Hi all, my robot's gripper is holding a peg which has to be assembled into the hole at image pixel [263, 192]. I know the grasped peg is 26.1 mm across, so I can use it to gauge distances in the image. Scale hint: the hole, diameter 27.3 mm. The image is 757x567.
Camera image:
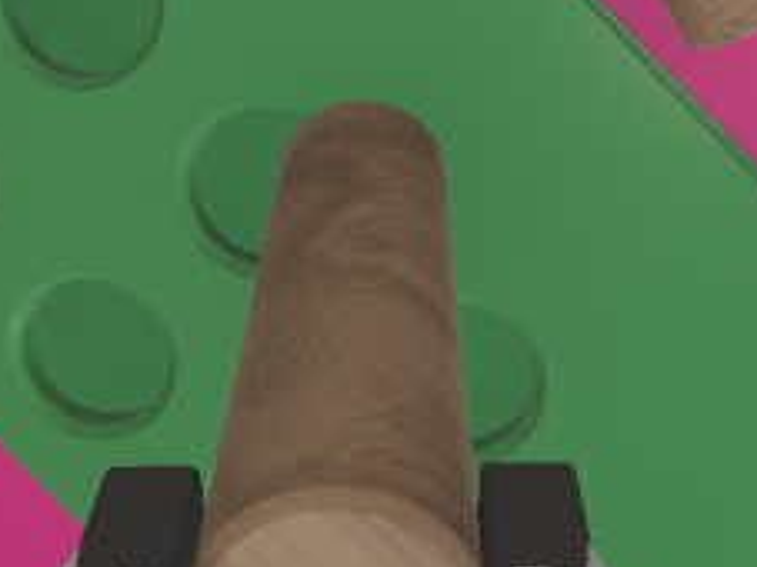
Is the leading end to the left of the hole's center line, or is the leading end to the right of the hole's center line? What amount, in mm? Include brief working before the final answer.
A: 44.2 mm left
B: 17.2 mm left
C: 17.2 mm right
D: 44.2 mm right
Leading end at (363, 173), hole at (263, 192)
Gap along the axis ≈ 2.7 mm
Pushed straight in, it lands at (366, 168)
Its miss has a component of 103.5 px to the right
Scale that way ≈ 6.01 px/mm
Offset = 103.5 / 6.01 = 17.2 mm
Final answer: C

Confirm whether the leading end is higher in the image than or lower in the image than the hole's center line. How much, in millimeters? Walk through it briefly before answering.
Leading end at (363, 173), hole at (263, 192)
Gap along the axis ≈ 2.7 mm
Pushed straight in, it lands at (366, 168)
Its miss has a component of 28.0 px toward the top of the picture
Scale that way ≈ 5.91 px/mm
Offset = 28.0 / 5.91 = 4.7 mm
Final answer: 4.7 mm higher

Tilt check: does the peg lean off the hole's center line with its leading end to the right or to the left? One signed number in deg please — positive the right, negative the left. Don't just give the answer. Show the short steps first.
Leading end at (363, 173)
50 mm back along its center line: (352, 358)
If it were straight, that would be at (288, 291)
The difference has a component of 60.6 px to the right
At about 8.37 px/mm, that's 60.6 / 8.37 = 7.2 mm
Its back end leans asin(7.2 / 50) = 8° that way, so its leading end points to the left
Final answer: -8

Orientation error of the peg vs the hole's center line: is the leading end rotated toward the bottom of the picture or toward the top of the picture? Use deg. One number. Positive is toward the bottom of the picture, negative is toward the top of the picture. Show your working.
Leading end at (363, 173)
50 mm back along its center line: (352, 358)
If it were straight, that would be at (288, 291)
The difference has a component of 67.0 px toward the bottom of the picture
At about 8.01 px/mm, that's 67.0 / 8.01 = 8.4 mm
Its back end leans asin(8.4 / 50) = 10° that way, so its leading end points toward the top of the picture
Final answer: -10

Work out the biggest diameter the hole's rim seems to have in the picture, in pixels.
166

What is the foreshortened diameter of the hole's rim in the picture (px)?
154

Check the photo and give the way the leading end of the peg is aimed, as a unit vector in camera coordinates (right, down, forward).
[-0.01, -0.35, 0.94]
